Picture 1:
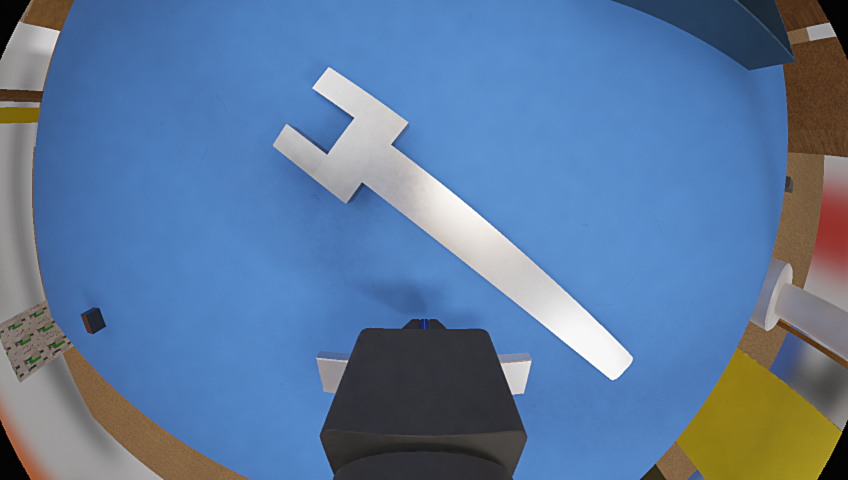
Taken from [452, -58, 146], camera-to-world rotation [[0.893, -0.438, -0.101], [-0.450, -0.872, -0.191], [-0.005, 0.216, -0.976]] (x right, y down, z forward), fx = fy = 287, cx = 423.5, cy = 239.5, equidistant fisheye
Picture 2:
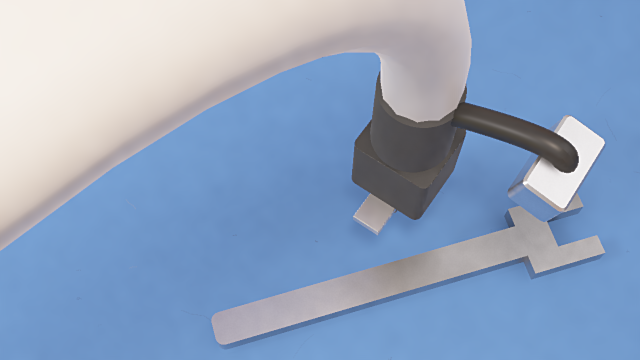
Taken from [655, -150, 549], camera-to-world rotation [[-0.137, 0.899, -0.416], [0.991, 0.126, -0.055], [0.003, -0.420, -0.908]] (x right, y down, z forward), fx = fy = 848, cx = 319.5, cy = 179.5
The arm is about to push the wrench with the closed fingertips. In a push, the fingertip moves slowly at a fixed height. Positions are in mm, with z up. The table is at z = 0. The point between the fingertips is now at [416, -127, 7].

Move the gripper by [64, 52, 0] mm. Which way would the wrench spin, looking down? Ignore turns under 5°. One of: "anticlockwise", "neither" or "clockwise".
clockwise
